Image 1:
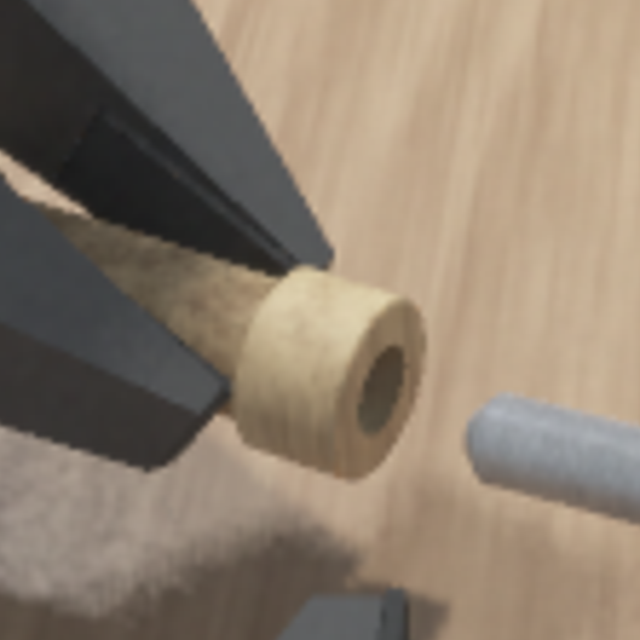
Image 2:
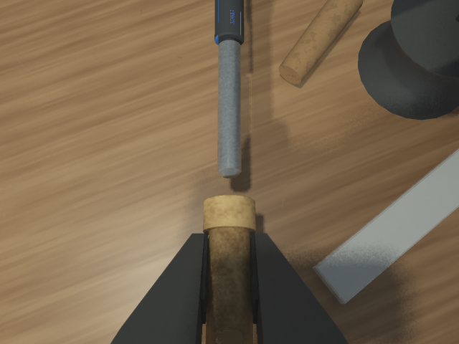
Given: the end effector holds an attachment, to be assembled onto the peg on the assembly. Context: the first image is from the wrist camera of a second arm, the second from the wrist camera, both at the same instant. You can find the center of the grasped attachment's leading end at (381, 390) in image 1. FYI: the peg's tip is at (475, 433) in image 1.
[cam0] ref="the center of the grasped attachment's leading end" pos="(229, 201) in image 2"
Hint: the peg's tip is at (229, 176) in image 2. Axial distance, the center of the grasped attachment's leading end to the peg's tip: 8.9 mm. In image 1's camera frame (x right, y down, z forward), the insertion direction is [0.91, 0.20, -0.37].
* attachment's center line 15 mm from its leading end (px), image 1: (233, 342)
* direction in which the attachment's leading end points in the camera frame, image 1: [0.91, 0.26, -0.32]
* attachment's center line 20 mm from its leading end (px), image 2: (229, 264)
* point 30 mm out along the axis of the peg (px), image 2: (229, 269)
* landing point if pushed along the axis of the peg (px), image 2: (229, 175)
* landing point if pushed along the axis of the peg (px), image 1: (472, 413)
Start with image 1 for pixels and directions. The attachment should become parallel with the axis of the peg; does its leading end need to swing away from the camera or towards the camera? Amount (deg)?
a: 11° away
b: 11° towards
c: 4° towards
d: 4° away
c
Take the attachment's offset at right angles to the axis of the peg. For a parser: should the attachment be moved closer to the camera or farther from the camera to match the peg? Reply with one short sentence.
It should be moved farther from the camera.
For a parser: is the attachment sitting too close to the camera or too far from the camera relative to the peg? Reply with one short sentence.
It is too close to the camera.
